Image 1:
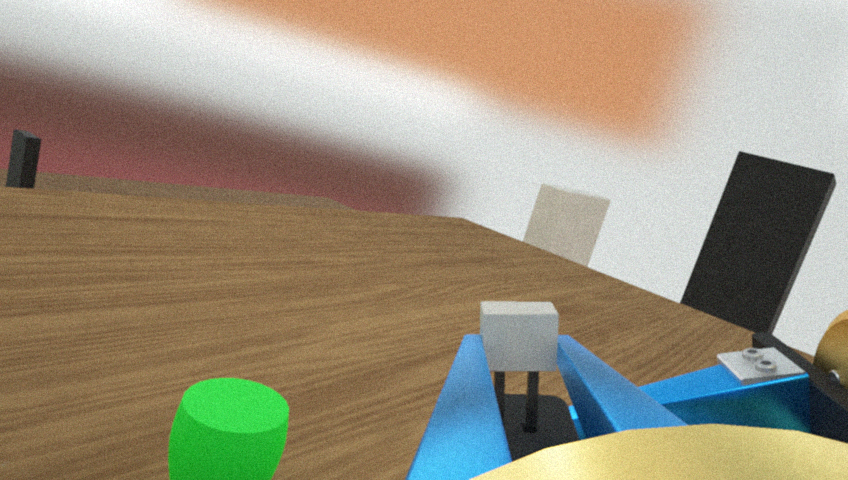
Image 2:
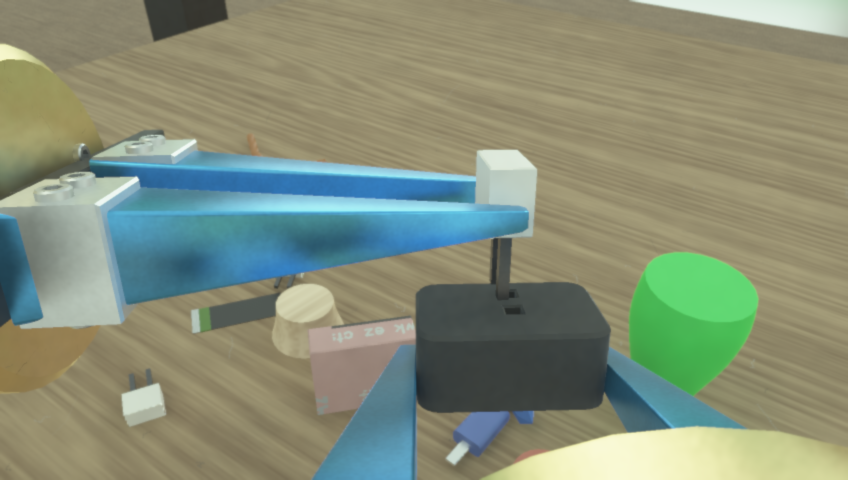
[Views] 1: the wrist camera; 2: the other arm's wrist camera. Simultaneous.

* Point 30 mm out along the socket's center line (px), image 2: x=516, y=169
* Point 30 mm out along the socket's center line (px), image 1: x=517, y=312
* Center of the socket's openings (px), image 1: x=513, y=427
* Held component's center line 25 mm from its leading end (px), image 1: x=517, y=324
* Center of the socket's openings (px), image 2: x=510, y=301
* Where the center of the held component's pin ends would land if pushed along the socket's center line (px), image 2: x=498, y=301
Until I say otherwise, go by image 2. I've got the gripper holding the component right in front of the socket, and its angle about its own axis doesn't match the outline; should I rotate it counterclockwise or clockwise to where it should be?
Rotate it 3° clockwise.
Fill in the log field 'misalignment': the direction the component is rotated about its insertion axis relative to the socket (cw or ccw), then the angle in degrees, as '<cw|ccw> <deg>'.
ccw 3
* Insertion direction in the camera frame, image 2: [0.01, 0.93, 0.36]
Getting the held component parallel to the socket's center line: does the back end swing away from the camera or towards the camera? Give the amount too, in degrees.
0 degrees
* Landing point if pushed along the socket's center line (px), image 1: x=514, y=433
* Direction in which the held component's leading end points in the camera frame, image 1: [0.00, 0.98, 0.20]
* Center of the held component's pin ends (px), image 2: x=498, y=289
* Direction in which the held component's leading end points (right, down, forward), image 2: [0.00, 0.93, 0.35]
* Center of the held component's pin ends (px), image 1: x=514, y=422
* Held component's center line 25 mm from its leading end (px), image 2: x=504, y=179
